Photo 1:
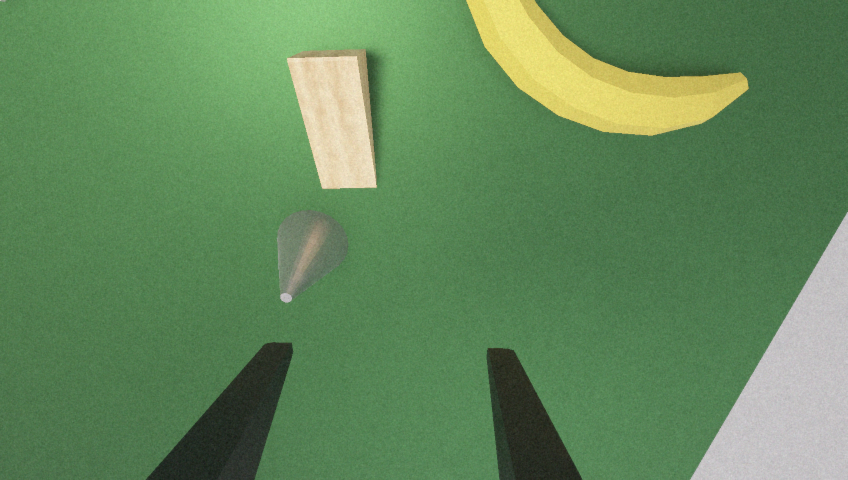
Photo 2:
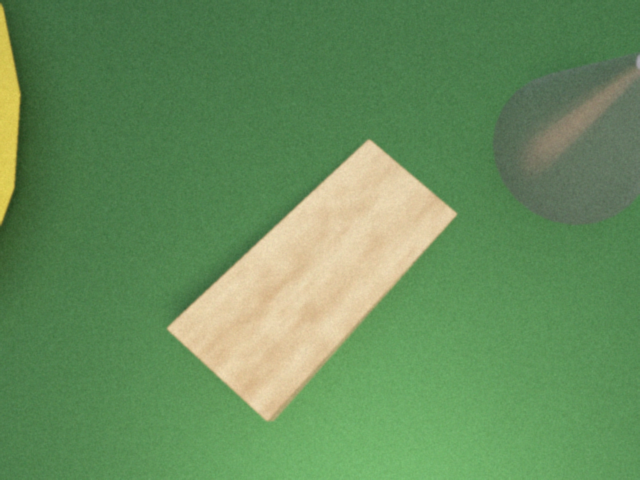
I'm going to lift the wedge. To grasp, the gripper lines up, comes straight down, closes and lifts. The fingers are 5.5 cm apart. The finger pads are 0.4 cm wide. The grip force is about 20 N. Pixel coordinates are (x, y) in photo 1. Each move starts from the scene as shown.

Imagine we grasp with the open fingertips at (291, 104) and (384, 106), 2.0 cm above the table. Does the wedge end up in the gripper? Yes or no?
Yes

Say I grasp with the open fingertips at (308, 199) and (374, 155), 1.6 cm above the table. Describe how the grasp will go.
The fingers miss it, and close on air.

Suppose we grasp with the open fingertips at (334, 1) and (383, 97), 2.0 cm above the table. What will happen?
It slips out as the fingers close.
